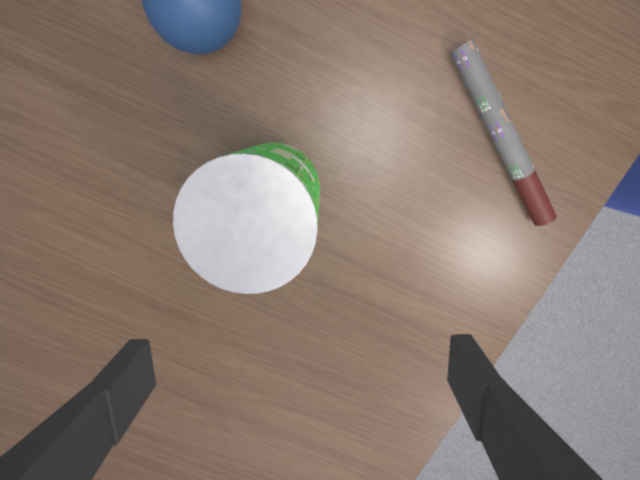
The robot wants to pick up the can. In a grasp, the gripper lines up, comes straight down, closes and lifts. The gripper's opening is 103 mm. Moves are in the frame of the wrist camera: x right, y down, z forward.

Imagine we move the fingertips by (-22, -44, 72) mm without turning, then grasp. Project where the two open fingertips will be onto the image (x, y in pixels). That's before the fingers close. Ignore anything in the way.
(168, 238) and (361, 234)

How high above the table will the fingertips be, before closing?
96 mm

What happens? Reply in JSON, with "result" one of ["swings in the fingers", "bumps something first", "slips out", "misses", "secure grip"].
{"result": "secure grip"}

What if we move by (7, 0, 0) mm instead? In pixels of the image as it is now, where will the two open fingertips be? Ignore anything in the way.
(173, 362) and (468, 358)

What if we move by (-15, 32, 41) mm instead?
(158, 404) and (385, 401)

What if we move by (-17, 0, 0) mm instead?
(105, 361) and (399, 357)

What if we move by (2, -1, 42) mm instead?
(196, 331) and (422, 327)
